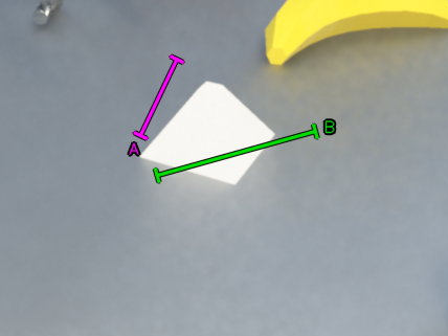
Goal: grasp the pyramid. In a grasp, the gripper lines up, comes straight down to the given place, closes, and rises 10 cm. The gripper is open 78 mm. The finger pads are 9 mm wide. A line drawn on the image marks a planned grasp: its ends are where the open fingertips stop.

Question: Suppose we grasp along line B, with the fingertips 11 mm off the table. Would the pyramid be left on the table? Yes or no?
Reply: Yes
